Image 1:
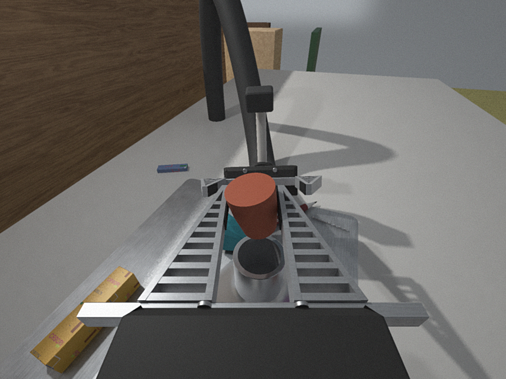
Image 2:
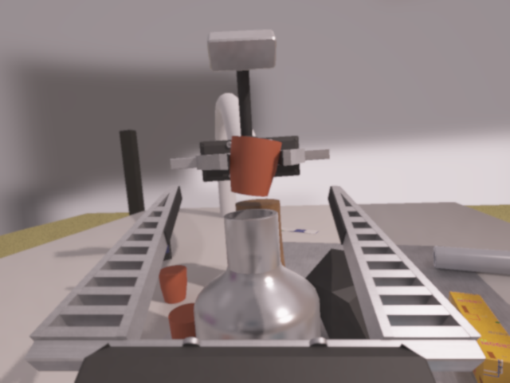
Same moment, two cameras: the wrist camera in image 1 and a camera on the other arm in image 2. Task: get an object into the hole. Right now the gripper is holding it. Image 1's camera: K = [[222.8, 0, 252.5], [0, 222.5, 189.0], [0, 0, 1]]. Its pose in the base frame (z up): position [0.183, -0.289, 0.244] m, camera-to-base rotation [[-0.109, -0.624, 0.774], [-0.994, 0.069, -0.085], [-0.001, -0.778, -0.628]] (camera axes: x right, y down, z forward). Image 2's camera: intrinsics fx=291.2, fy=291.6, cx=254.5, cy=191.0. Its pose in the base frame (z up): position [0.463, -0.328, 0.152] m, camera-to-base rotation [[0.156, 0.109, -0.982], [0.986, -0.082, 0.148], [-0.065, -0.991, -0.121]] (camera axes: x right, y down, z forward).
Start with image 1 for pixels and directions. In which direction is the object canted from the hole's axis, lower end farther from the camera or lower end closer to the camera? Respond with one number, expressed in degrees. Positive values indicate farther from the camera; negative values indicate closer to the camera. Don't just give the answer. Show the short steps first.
Lower end at (259, 225)
30 mm back along its center line: (250, 192)
If it were straight, that would be at (260, 191)
The difference has a component of 0.4 px closer to the camera
At about 1.06 px/mm, that's 0.4 / 1.06 = 0.4 mm
Its back end leans asin(0.4 / 30) = 1° that way, so its lower end points farther from the camera
Answer: 1
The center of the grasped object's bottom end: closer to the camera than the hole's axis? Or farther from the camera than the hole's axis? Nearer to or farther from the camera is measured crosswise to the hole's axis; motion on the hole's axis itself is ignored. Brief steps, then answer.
Image 1: lower end at (259, 225), hole at (259, 254)
Image 2: lower end at (249, 193), hole at (250, 214)
Let g be the gap along the axis, d the offset away from image 1's camera, and s the offset to the right in image 1
s ≈ -0.4 mm
In image 1 it looks 19.0 mm out along the axis: 0.57 g + 0.82 d = 19.0
In image 2 it looks 12.8 mm out along the axis: 0.98 g - 0.2 d + 0.01 s = 12.8
Solving: g = 15.6 mm, d = 12.3 mm
Answer: farther
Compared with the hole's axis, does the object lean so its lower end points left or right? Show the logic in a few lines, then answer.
Lower end at (259, 225)
30 mm back along its center line: (250, 192)
If it were straight, that would be at (260, 191)
The difference has a component of 10.0 px left
At about 1.67 px/mm, that's 10.0 / 1.67 = 6.0 mm
Its back end leans asin(6.0 / 30) = 12° that way, so its lower end points right
Answer: right
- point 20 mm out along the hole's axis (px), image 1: (259, 235)
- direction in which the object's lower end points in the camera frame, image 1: [0.20, 0.76, 0.62]
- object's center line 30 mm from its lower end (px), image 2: (255, 145)
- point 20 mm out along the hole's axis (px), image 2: (248, 184)
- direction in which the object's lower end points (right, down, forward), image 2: [-0.13, 0.99, 0.11]
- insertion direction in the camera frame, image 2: [0.06, 0.99, 0.12]
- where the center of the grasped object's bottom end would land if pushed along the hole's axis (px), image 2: (251, 217)
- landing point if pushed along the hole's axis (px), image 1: (259, 239)
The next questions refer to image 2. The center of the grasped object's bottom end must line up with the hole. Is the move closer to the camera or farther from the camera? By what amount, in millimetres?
farther, 12.3 mm
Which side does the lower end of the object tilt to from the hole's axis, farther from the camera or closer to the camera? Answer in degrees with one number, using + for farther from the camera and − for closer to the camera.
0
